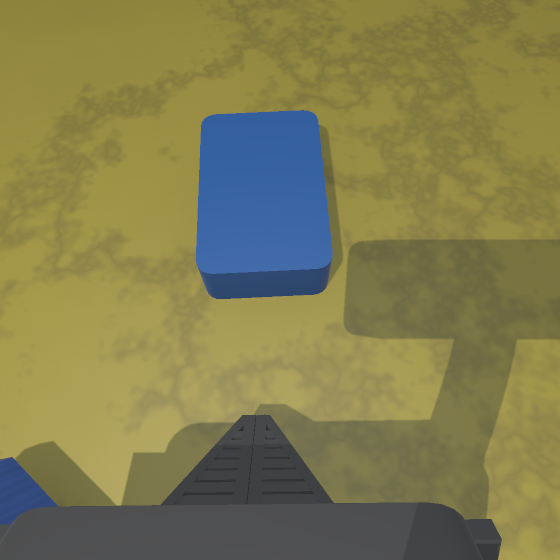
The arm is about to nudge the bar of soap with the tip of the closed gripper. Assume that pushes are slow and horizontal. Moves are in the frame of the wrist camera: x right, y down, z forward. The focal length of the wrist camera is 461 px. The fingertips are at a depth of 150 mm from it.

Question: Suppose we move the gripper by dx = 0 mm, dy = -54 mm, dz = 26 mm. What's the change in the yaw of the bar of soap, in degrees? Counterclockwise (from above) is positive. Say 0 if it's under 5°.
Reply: 0

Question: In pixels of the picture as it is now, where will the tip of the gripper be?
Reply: (260, 259)
